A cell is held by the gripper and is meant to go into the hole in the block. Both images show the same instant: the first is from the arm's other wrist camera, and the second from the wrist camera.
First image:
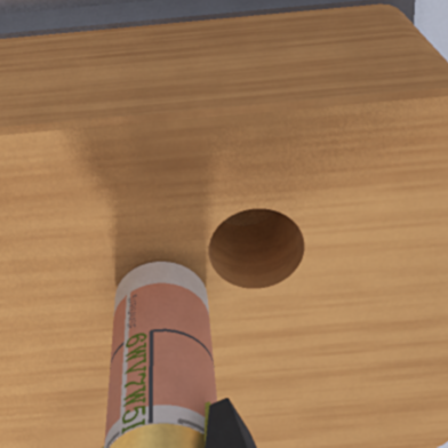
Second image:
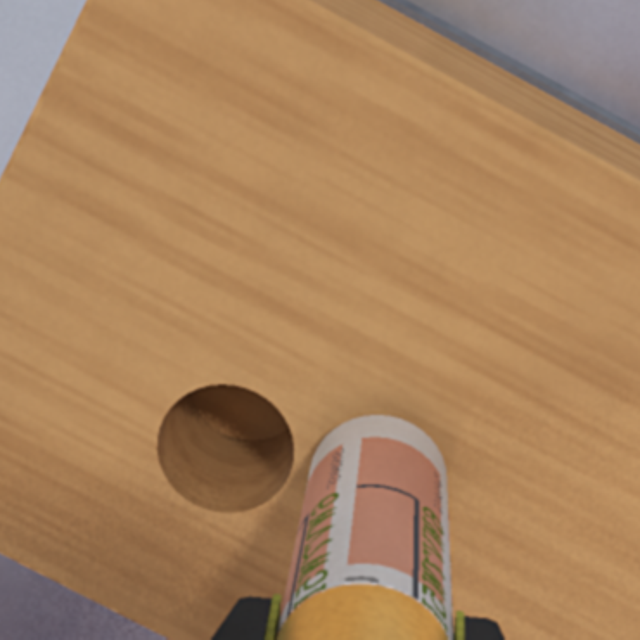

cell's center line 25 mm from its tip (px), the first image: [162, 420]
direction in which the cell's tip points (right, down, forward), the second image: [0.05, -0.21, 0.98]
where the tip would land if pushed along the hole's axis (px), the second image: [379, 468]
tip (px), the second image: [378, 477]
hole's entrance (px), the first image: [256, 249]
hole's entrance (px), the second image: [225, 449]
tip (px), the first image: [161, 298]
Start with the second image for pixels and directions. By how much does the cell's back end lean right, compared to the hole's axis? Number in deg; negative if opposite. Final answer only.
0
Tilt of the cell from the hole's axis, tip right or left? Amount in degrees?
0°
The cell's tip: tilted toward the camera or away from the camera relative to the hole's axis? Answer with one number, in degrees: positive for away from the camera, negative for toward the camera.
0
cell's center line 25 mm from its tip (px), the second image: [367, 612]
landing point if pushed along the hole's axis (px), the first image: [161, 290]
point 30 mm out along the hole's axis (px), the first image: [284, 391]
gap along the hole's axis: 2.1 mm
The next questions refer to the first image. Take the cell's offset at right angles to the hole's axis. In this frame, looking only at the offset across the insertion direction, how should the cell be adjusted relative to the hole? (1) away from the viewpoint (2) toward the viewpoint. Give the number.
2
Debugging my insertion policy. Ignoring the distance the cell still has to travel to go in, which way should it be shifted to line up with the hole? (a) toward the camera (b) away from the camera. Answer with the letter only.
a
